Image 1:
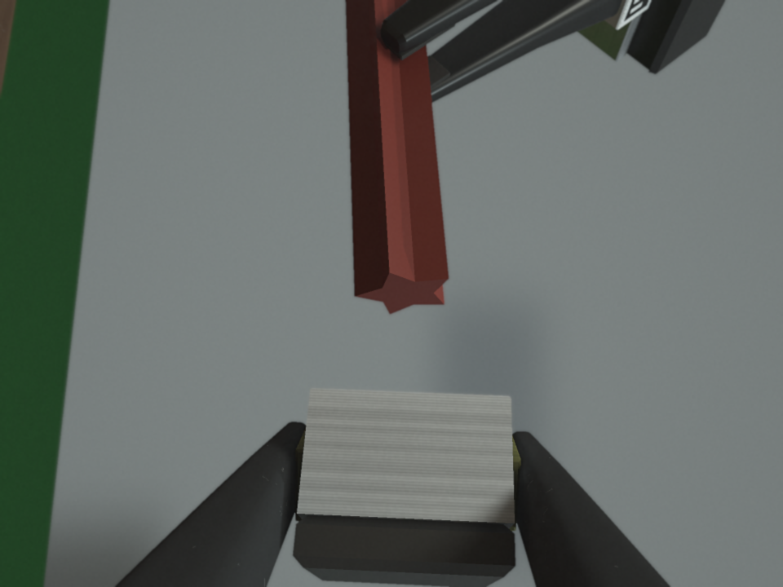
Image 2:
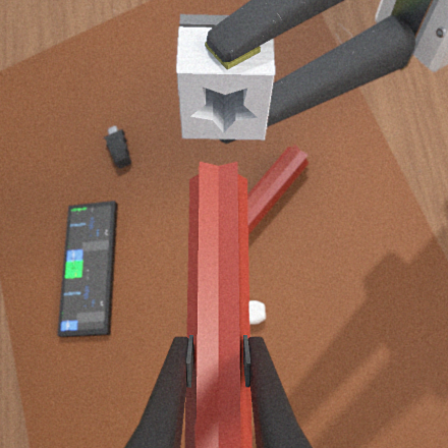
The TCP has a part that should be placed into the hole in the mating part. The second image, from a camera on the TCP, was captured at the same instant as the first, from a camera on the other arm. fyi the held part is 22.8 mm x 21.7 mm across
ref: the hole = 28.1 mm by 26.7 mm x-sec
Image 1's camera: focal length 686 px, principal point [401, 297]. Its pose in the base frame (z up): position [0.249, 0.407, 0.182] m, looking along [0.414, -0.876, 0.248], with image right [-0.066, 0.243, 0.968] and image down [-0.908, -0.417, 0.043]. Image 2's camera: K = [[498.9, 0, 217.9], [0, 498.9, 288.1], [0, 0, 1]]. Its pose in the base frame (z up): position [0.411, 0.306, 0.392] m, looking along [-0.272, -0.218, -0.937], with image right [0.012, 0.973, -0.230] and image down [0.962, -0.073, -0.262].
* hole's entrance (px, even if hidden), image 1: [409, 418]
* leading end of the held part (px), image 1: [405, 294]
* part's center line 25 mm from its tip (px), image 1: [399, 203]
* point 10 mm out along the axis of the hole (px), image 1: [411, 373]
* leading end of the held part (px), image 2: [218, 174]
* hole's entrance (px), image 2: [224, 109]
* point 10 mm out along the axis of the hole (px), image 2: [224, 129]
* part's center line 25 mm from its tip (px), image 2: [218, 234]
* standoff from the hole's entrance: 30.2 mm
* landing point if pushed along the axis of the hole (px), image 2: [219, 112]
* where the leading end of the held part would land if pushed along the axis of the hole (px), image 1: [399, 420]
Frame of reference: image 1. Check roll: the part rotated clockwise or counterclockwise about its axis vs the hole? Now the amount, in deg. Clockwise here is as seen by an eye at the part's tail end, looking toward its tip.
1° counterclockwise
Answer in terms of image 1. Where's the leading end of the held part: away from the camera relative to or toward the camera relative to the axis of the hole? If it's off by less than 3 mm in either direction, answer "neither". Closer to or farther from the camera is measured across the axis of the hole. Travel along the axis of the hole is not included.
neither
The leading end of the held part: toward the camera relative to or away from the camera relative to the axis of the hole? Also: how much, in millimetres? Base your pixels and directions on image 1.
2.0 mm away
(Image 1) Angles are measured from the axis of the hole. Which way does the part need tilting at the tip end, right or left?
Left
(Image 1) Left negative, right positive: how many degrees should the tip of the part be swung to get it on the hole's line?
-6°
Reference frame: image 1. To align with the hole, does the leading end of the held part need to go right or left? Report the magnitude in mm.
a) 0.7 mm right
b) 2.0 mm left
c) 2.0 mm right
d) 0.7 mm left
c
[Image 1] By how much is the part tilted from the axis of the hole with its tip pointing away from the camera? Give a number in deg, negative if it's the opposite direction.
1
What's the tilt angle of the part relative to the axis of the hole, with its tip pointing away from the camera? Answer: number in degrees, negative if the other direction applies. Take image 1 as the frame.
1
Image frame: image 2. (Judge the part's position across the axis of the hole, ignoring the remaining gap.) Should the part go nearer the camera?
Yes
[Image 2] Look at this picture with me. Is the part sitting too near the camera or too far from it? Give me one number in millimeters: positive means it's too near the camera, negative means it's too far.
-2.0 mm
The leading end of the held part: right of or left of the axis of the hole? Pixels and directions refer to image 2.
left
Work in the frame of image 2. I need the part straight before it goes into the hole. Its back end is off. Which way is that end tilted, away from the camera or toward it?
Away from the camera.
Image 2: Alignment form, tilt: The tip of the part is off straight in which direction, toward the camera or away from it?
The tip is off straight by 6° toward the camera.
